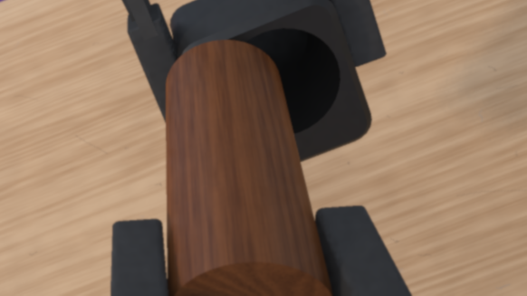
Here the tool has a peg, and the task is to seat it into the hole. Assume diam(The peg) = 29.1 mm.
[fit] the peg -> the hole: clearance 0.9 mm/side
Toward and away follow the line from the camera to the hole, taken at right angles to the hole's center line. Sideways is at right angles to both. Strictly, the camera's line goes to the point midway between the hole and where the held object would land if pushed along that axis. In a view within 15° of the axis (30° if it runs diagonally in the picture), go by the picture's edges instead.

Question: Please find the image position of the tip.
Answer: (222, 87)
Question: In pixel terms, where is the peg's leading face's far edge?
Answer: (244, 127)
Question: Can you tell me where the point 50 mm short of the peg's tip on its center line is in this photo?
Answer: (241, 242)
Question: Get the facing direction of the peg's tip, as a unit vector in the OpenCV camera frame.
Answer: [0.04, -0.55, 0.83]
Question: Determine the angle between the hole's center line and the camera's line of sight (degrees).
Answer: 28°
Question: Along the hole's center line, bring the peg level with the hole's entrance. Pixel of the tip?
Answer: (220, 82)
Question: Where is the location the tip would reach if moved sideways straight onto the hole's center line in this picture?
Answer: (284, 89)
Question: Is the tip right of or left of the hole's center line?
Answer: Left
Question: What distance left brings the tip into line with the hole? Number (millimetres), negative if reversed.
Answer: -14
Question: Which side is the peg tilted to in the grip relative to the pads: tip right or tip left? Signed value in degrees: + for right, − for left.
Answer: 3
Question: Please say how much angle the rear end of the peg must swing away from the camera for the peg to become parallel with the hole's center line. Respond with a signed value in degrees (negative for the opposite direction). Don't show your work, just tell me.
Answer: -10
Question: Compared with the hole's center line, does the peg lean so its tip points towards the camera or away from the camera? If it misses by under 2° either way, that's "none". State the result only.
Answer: Towards
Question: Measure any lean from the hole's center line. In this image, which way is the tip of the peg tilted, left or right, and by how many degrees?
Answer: Right, 9 degrees
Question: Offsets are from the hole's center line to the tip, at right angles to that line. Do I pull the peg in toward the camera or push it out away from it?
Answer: Push it out away from the camera, 8 mm.
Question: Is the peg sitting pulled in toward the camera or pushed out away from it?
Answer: Pulled in toward the camera, 8 mm.
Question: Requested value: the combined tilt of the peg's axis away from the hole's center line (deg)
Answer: 13°
